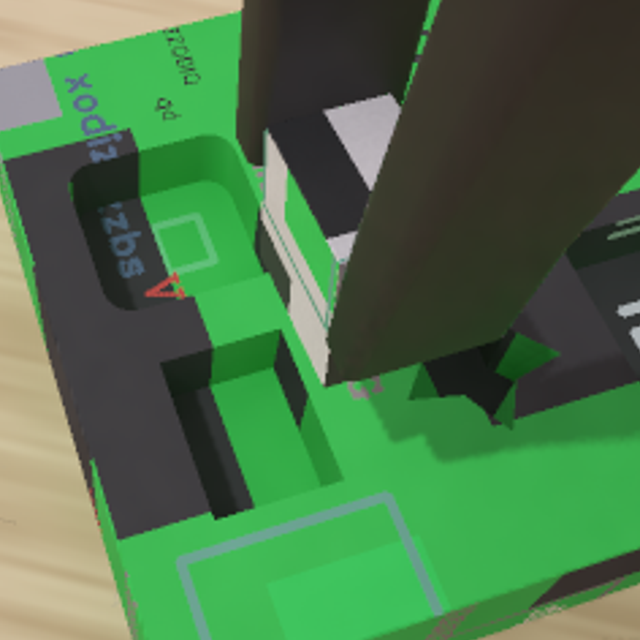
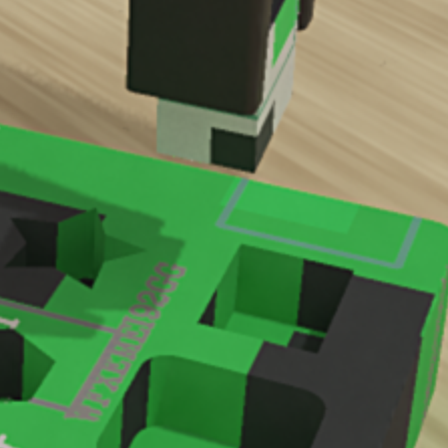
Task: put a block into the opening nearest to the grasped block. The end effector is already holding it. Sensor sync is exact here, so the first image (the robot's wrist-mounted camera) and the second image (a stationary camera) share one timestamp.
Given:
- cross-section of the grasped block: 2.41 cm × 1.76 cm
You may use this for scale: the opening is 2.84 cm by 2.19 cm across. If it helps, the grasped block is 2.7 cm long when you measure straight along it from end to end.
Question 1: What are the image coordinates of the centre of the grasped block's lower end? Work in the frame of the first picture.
(348, 303)
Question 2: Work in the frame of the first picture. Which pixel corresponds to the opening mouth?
(249, 419)
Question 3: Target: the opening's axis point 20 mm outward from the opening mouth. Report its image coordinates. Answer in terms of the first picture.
(258, 366)
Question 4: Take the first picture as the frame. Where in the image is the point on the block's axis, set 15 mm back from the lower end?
(358, 234)
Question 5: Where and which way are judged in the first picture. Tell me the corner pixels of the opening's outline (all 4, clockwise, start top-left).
(159, 363), (280, 328), (344, 480), (214, 520)
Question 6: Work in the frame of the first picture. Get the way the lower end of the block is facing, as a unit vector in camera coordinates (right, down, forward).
[0.05, 0.63, 0.77]
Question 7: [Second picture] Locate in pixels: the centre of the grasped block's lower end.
(225, 123)
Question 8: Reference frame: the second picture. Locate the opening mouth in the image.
(277, 296)
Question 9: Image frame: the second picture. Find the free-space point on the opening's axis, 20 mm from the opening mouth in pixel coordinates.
(287, 202)
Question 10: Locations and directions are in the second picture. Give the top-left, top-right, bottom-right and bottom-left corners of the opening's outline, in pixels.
(240, 243), (354, 270), (317, 353), (196, 323)
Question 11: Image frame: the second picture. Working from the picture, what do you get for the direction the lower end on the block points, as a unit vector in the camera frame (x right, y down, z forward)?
[0.05, 0.82, 0.57]
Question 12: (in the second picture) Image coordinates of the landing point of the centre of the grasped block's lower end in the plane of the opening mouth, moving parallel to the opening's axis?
(211, 279)
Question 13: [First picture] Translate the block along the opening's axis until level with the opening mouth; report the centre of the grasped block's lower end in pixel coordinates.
(320, 399)
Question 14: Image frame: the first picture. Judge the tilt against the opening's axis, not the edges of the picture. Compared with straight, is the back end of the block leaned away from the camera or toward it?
Away from the camera
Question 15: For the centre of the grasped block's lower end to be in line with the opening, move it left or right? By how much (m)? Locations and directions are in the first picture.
0.0106 m left
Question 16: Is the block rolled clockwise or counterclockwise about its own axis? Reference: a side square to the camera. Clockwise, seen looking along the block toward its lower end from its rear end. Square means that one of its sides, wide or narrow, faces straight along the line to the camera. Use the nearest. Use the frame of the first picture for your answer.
counterclockwise
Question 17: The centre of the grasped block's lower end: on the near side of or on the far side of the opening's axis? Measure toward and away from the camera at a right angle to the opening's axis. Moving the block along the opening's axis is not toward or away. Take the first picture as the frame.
far side
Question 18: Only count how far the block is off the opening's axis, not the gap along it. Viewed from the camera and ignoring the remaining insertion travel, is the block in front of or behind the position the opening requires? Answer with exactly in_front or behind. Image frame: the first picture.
behind
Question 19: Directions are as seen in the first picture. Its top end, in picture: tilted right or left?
left
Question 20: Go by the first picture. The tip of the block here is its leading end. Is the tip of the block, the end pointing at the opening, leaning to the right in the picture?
Yes
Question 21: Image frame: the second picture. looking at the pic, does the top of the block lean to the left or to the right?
left
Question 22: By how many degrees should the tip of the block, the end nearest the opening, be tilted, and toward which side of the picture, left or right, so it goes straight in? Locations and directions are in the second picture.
2° to the left
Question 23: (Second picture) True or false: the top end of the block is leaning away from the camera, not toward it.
False
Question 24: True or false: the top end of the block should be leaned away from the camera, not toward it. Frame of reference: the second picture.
True
